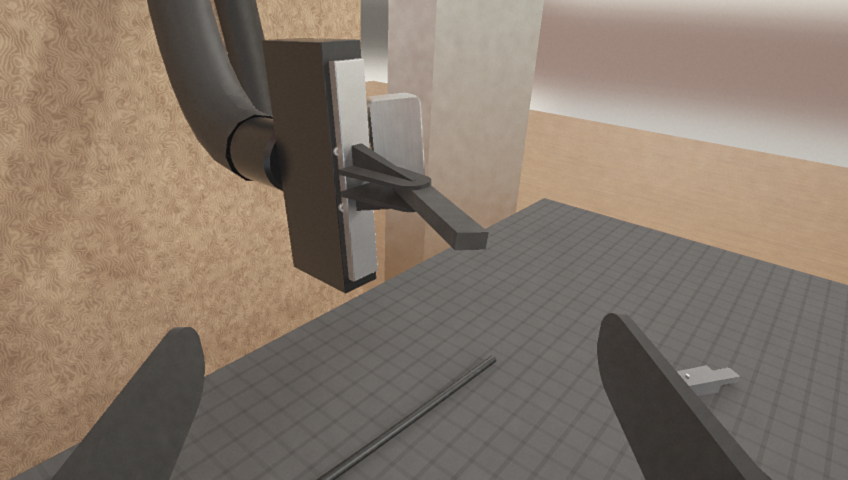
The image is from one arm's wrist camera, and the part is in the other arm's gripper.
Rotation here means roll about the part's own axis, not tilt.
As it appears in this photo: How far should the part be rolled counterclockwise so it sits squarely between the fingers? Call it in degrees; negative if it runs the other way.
9
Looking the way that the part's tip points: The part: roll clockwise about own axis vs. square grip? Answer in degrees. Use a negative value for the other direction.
-9
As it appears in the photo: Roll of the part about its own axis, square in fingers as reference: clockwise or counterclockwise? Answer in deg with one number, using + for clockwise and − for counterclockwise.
9
